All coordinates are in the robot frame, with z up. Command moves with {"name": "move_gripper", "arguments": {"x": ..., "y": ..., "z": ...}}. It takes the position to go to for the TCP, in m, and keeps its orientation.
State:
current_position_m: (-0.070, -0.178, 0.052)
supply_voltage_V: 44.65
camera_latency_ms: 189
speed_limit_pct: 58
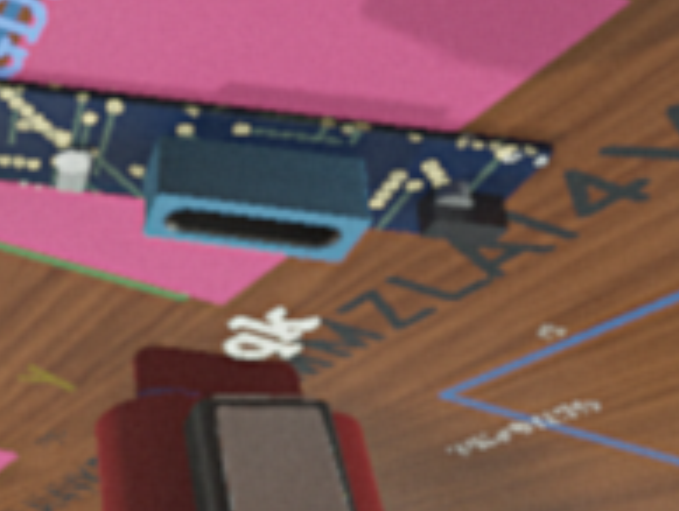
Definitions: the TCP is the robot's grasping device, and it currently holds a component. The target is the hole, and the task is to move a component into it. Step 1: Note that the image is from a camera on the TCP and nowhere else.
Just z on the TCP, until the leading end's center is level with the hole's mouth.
{"name": "move_gripper", "arguments": {"x": -0.070, "y": -0.178, "z": 0.029}}
